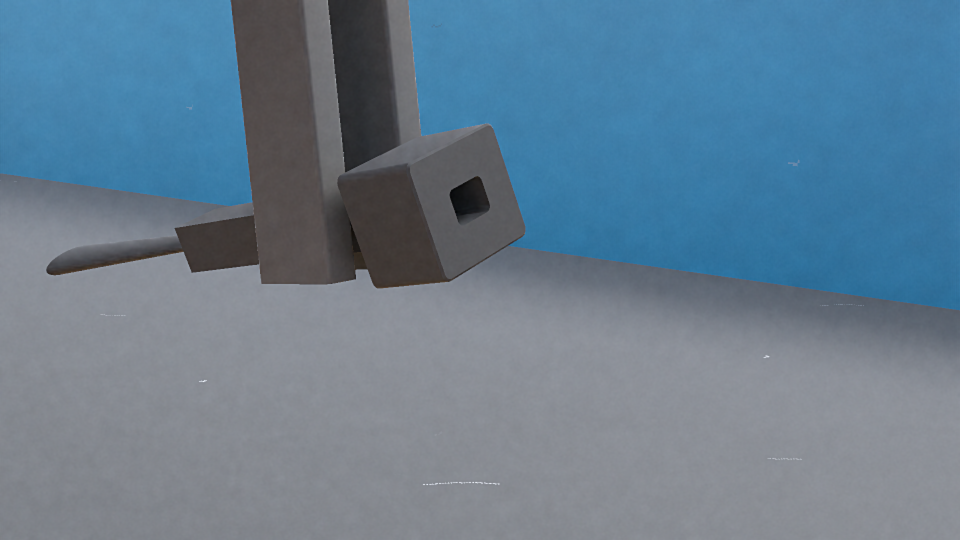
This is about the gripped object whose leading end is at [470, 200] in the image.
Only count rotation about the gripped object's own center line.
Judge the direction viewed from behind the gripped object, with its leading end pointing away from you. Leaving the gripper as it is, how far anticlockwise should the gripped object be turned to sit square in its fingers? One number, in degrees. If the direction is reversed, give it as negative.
14.9
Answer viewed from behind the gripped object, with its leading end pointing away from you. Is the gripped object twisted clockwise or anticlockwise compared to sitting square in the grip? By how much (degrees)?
Clockwise, 14.9°
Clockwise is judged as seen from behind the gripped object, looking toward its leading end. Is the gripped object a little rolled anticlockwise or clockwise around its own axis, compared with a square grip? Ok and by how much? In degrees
Clockwise, 14.9°
